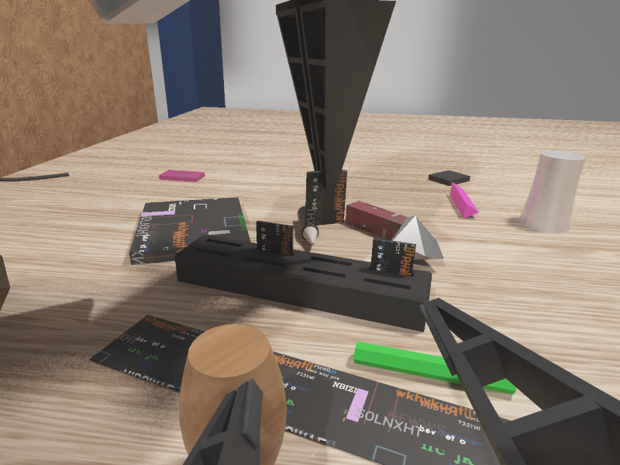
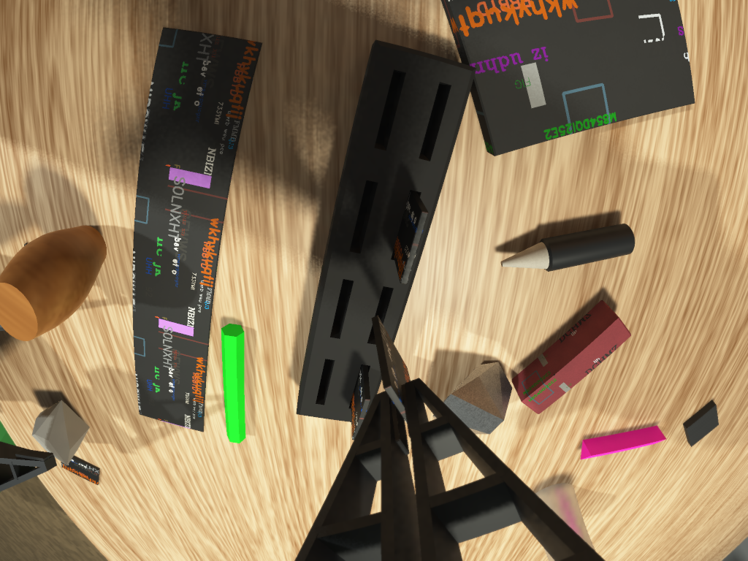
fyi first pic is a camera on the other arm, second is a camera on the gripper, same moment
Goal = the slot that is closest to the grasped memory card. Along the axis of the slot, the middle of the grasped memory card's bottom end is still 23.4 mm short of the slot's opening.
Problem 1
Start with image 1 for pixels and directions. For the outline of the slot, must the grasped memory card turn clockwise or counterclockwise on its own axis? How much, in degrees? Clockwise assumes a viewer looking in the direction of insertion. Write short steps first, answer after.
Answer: Across its leading end, its midline runs from (305, 226) to (343, 222)
Matched to the slot, that would run from (305, 221) to (344, 227)
So it's rolled about 39° counterclockwise
=> Clockwise, 39°
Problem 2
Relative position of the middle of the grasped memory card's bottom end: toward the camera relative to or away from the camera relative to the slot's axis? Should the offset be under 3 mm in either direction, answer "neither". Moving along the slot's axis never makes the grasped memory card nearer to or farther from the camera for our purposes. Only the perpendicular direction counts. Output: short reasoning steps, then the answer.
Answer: Image 1: leading end at (324, 224), slot at (330, 261)
Image 2: leading end at (390, 343), slot at (379, 316)
Let g be the gap along the axis, d the offset away from image 1's camera, and s the offset to the right in image 1
s ≈ -4.5 mm
In image 1 it looks 21.5 mm out along the axis: 0.88 g + 0.47 d = 21.5
In image 2 it looks 2.1 mm across the axis (right is positive): 1.0 d - 0.09 s = 2.1
Solving: g = 23.5 mm, d = 1.7 mm
=> neither
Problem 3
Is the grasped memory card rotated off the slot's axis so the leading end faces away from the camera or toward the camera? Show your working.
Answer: If it were straight, the grasped memory card would be seen about 67° from end-on
It's seen about 69° from end-on
Its rear end leans 69 - 67 = 2° away from the camera, so its leading end points toward the camera
=> Toward
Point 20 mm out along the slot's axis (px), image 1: (331, 231)
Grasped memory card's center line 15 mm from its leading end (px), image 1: (325, 199)
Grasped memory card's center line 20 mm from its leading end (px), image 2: (399, 385)
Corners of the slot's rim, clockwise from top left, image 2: (383, 286), (393, 288), (376, 344), (367, 343)
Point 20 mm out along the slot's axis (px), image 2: (384, 348)
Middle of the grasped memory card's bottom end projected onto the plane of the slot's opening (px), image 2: (384, 306)
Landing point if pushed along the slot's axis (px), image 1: (323, 259)
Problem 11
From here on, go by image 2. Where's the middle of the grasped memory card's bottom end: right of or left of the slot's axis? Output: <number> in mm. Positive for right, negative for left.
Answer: 2.2
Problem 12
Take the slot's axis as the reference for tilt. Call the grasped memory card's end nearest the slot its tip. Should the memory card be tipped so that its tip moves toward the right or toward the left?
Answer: Its tip should move toward the right.
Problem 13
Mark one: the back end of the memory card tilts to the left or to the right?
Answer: right
